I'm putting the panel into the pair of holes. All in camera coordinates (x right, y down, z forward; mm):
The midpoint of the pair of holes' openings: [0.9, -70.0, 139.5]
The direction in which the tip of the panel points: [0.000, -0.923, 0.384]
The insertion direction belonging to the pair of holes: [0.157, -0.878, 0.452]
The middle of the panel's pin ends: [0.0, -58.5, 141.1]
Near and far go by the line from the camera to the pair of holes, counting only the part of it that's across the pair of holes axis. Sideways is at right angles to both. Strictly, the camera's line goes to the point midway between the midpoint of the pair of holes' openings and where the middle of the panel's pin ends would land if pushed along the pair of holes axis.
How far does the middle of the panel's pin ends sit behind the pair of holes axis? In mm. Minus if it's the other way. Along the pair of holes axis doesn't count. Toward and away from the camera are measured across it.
6
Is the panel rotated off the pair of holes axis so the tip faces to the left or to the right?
Left
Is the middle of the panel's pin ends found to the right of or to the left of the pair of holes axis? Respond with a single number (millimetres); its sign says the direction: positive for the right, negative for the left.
2
